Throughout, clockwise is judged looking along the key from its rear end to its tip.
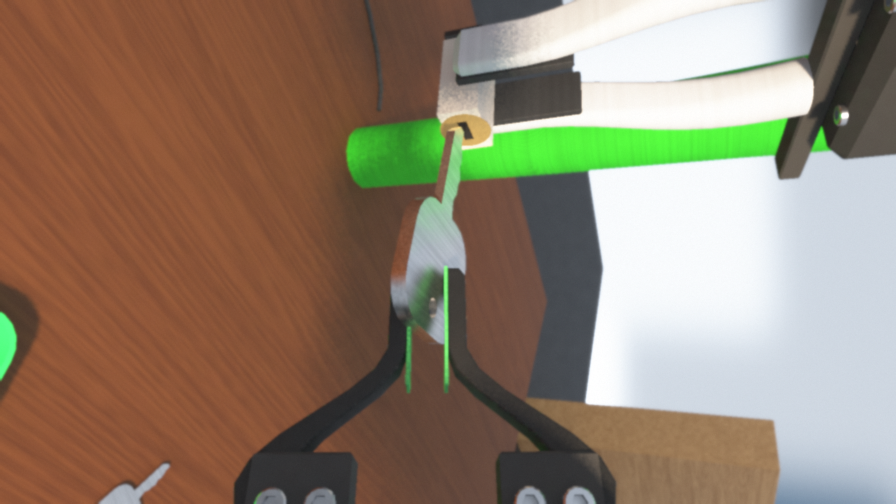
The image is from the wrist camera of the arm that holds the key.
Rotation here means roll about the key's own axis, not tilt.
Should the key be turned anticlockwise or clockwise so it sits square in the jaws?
Clockwise
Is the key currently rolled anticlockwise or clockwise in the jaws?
Anticlockwise
